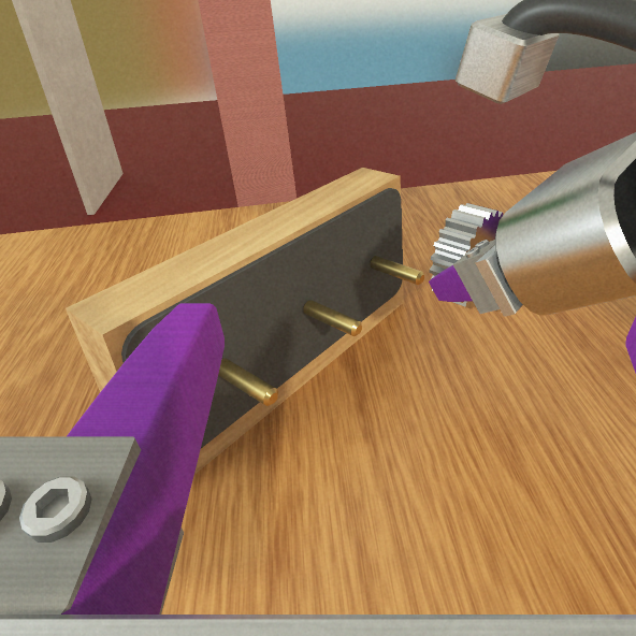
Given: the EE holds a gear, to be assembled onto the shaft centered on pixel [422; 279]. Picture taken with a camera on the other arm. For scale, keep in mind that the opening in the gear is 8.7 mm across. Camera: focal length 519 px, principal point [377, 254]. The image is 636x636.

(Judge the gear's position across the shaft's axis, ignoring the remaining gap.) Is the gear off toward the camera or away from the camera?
toward the camera
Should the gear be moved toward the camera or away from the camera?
away from the camera
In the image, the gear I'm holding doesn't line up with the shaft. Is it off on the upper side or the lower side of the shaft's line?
upper
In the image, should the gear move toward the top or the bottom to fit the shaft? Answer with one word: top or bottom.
bottom
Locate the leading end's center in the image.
[456, 251]
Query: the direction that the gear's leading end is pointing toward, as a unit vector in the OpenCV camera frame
[-0.78, -0.27, 0.56]
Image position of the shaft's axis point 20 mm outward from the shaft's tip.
[454, 290]
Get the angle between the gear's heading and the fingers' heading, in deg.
34°
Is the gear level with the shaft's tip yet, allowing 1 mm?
No
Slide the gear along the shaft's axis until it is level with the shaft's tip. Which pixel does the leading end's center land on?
[422, 241]
